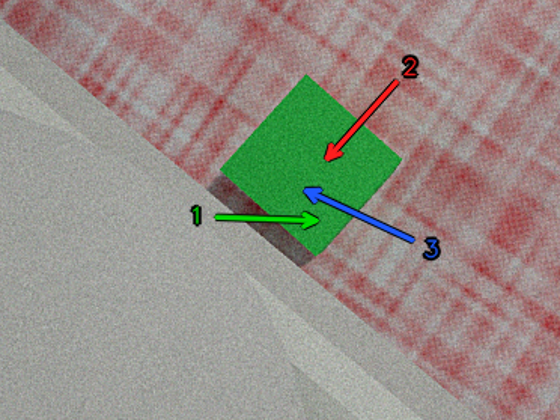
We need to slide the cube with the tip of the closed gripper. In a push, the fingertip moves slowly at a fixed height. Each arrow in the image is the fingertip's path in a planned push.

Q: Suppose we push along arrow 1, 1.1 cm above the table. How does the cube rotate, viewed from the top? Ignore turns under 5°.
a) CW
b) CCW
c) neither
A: b
